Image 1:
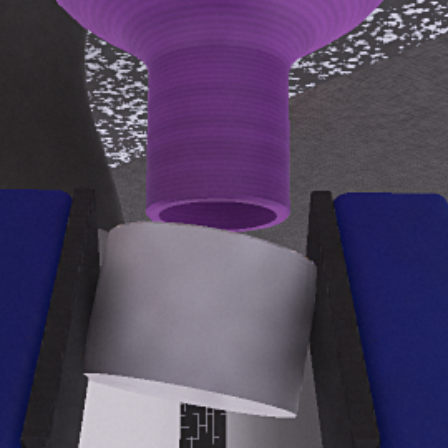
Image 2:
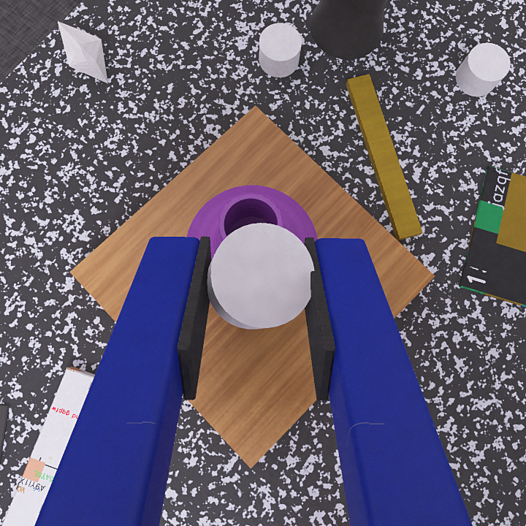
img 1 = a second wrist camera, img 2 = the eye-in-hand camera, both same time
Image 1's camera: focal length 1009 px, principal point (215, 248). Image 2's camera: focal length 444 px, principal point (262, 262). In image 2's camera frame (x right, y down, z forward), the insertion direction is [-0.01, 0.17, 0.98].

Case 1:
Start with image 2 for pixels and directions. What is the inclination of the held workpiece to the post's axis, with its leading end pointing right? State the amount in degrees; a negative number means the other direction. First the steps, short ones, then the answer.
Leading end at (252, 283)
10 mm back along its center line: (259, 277)
If it were straight, that would be at (251, 277)
The difference has a component of 7.8 px right
At about 4.37 px/mm, that's 7.8 / 4.37 = 1.8 mm
Its rear end leans asin(1.8 / 10) = 10° that way, so its leading end points left
So: -10
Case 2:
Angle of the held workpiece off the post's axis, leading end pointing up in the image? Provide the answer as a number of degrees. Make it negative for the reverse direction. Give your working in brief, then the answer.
Leading end at (252, 283)
10 mm back along its center line: (259, 277)
If it were straight, that would be at (251, 277)
The difference has a component of 0.3 px down in the image
At about 4.33 px/mm, that's 0.3 / 4.33 = 0.1 mm
Its rear end leans asin(0.1 / 10) = 1° that way, so its leading end points up in the image
So: +1
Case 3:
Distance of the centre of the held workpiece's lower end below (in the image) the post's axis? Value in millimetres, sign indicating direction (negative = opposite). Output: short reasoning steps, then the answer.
Leading end at (252, 283), post at (250, 224)
Gap along the axis ≈ 8.4 mm
Pushed straight on, it lands at (252, 287)
Its miss has a component of 62.7 px down in the image
Scale that way ≈ 3.6 px/mm
Offset = 62.7 / 3.6 = 17.4 mm
So: +17.4
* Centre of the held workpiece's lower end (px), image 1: (214, 253)
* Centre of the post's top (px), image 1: (217, 216)
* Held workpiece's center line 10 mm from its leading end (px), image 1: (196, 344)
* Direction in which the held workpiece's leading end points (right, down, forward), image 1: [0.18, -0.96, 0.22]
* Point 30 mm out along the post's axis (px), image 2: (249, 187)
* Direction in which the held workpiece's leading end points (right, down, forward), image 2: [-0.19, 0.16, 0.97]
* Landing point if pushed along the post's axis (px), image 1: (214, 177)
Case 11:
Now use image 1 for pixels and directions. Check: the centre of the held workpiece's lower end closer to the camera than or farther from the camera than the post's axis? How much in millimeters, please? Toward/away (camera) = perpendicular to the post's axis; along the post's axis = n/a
17.4 mm closer
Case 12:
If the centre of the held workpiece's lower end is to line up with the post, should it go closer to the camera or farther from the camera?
Farther
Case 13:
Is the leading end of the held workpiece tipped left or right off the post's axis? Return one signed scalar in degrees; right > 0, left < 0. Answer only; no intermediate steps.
+10
